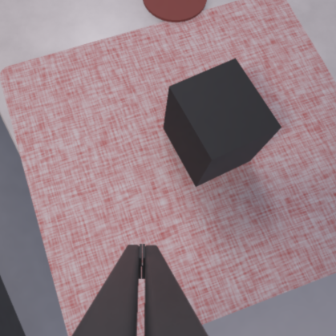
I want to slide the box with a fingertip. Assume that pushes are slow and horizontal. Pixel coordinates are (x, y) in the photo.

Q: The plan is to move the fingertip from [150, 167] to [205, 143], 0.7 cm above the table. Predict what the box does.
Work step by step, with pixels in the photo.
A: In the photo, it goes mostly right.
The center of mass is at [214, 127]. Projected to the push's height, it's at [207, 141].
The push's line passes through the center of mass.
Pushing right, through the center of mass, slides it with almost no turn.
Answer: It slides along with almost no turn.
